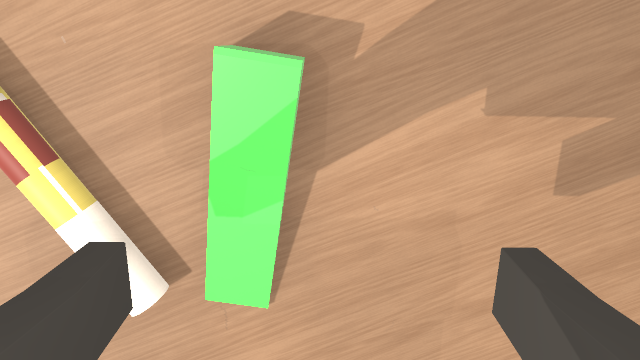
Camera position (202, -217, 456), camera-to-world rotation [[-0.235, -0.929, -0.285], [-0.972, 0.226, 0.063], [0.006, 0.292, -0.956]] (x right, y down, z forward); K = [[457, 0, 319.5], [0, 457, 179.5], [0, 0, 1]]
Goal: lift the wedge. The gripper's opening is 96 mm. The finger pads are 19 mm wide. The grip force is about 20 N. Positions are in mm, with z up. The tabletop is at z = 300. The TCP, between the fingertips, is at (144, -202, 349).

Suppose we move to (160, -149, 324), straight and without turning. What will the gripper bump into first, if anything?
Nothing

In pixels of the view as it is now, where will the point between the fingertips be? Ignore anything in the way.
(137, 230)

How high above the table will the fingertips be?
24 mm

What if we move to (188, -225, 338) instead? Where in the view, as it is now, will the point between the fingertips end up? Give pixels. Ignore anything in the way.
(357, 89)

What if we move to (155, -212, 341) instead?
(338, 219)

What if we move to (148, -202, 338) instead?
(310, 245)
